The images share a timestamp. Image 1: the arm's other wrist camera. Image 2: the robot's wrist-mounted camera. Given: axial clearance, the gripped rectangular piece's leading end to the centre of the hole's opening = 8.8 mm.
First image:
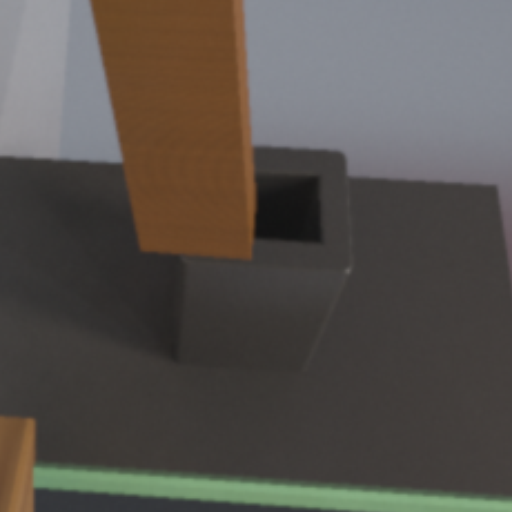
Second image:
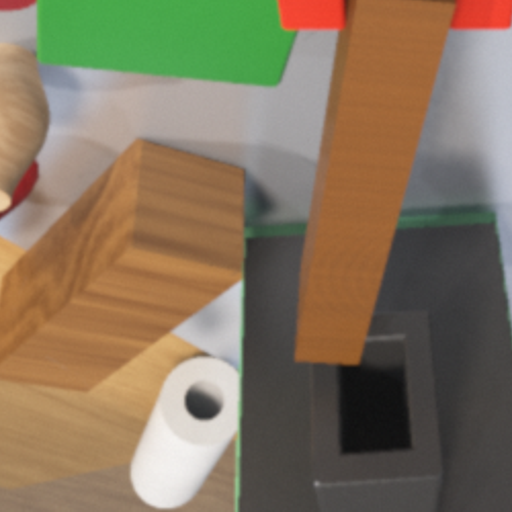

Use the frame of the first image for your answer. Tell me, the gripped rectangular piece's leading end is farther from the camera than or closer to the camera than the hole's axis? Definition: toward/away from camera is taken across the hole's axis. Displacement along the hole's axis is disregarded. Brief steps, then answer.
The first image: tip at (198, 224), hole at (265, 204)
The second image: tip at (328, 314), hole at (373, 393)
Let g be the gap along the axis, d the offset away from the first image's camera, and s the offset to the right in the first image
s ≈ -12.6 mm
In the first image it looks -7.3 mm out along the axis: 0.38 g + 0.92 d + 0.07 s = -7.3
In the second image it looks -8.6 mm across the axis (right is positive): 0.99 d - 0.15 s = -8.6
Solving: g = 8.8 mm, d = -10.6 mm
So: Closer
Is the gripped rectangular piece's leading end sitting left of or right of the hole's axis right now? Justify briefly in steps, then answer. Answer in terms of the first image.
Tip at (198, 224), hole at (265, 204)
Gap along the axis ≈ 8.8 mm
Pushed straight in, it lands at (197, 240)
Its miss has a component of 61.6 px left
Scale that way ≈ 4.9 px/mm
Offset = 61.6 / 4.9 = 12.6 mm
So: Left
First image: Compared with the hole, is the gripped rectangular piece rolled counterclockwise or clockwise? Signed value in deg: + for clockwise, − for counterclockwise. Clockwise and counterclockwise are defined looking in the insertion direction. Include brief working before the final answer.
Across its tip, its midline runs from (145, 220) to (253, 228)
Matched to the hole, that would run from (145, 224) to (253, 225)
So it's rolled about 4° clockwise
So: +4
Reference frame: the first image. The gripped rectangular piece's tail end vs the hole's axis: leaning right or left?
Left
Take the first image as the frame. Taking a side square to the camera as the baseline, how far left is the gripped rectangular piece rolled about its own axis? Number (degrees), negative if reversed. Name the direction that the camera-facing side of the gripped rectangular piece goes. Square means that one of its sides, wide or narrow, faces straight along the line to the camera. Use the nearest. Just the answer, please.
+12
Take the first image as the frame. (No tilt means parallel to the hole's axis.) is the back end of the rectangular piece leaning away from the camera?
yes
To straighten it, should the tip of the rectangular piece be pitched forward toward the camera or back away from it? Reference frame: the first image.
The tip should be pitched back away from the camera.
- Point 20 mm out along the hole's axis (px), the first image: (275, 164)
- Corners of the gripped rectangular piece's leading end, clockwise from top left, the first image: (149, 192), (255, 199), (251, 259), (140, 250)
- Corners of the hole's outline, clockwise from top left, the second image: (337, 341), (404, 337), (412, 447), (341, 452)
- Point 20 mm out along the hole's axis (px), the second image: (372, 359)
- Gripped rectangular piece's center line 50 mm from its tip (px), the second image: (357, 174)
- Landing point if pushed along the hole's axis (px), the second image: (330, 330)
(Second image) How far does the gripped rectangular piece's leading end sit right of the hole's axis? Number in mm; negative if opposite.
-7.7
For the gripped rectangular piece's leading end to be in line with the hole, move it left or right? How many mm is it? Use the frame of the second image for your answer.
Right, 7.7 mm
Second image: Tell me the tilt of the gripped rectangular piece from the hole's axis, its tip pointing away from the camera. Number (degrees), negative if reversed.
-6
